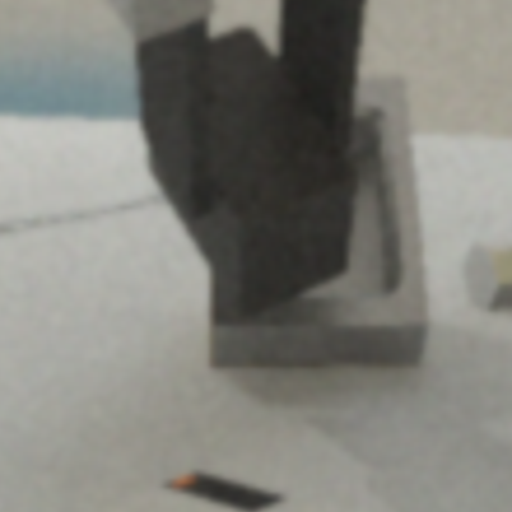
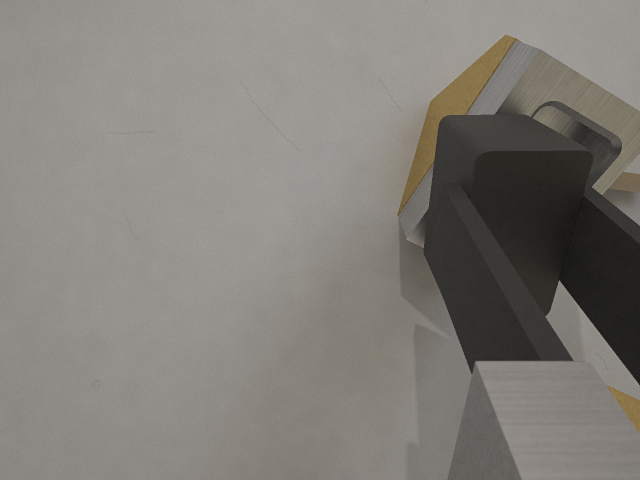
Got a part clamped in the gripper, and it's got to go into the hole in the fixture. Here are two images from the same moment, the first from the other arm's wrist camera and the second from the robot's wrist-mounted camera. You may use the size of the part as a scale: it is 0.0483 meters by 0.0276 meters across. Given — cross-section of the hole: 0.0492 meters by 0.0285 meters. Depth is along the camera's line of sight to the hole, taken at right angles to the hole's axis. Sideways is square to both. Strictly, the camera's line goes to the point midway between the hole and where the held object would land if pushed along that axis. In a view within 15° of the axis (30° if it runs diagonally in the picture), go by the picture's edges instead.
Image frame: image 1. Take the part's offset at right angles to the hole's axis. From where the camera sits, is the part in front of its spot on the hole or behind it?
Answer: in front
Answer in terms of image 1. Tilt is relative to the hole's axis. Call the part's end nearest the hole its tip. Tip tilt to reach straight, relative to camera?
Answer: 3° away from the camera.
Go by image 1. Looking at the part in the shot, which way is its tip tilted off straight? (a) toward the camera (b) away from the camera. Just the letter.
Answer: a
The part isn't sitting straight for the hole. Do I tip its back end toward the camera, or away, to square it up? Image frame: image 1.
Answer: Toward
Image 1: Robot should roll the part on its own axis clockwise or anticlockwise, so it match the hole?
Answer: clockwise
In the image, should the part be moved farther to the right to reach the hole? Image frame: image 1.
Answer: Yes
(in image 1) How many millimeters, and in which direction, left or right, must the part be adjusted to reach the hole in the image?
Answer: 17.7 mm, right
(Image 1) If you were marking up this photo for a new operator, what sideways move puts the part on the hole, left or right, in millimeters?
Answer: Right, 17.7 mm
